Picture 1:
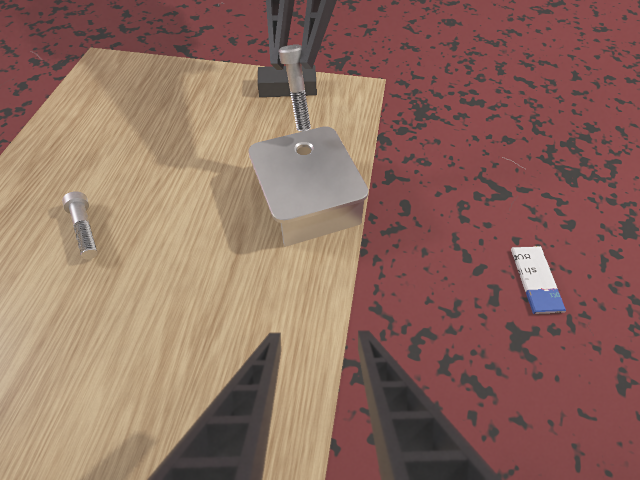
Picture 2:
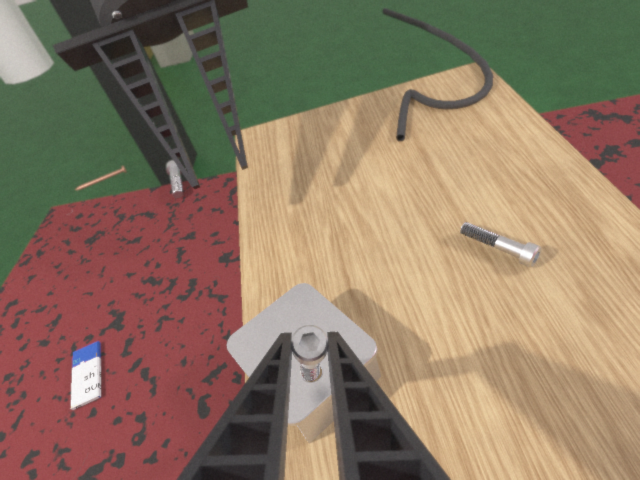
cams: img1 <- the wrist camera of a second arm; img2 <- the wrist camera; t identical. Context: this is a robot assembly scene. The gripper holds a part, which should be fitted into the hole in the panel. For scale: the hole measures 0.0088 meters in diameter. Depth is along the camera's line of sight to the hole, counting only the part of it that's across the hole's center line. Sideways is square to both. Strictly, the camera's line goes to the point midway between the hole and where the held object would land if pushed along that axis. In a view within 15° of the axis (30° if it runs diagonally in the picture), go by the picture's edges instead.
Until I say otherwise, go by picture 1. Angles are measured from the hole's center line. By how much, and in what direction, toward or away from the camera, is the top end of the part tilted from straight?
19° away from the camera
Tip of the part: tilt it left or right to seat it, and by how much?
Left by 6°
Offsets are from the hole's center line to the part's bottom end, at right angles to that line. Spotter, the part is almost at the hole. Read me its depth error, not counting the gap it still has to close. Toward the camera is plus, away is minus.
-5.4 mm
